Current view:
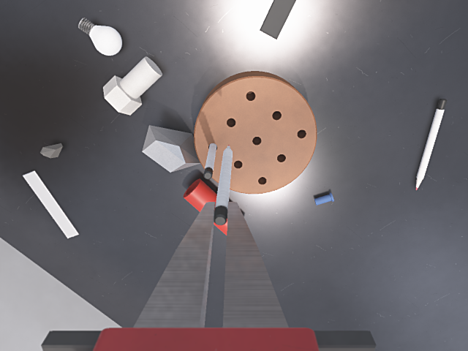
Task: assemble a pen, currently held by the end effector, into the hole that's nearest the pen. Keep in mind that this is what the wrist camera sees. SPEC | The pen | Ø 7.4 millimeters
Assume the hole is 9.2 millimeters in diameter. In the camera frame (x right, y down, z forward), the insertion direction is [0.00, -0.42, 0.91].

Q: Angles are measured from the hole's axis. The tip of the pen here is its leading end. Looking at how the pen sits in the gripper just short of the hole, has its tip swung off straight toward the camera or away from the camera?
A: Its tip has swung 3° toward the camera.
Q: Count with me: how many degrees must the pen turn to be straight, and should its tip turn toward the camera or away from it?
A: 3 degrees, away from the camera.
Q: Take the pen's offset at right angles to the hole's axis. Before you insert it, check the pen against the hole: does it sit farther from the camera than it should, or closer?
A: Farther
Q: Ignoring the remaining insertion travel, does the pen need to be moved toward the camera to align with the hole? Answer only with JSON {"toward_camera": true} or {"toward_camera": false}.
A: {"toward_camera": true}
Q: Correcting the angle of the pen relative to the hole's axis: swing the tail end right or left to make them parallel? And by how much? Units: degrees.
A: 1 degree right
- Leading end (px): (228, 145)
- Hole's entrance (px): (231, 122)
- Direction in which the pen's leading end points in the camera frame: [0.03, -0.47, 0.88]
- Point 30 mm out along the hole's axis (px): (230, 131)
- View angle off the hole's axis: 15 degrees
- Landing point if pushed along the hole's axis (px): (229, 125)
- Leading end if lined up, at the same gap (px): (230, 141)
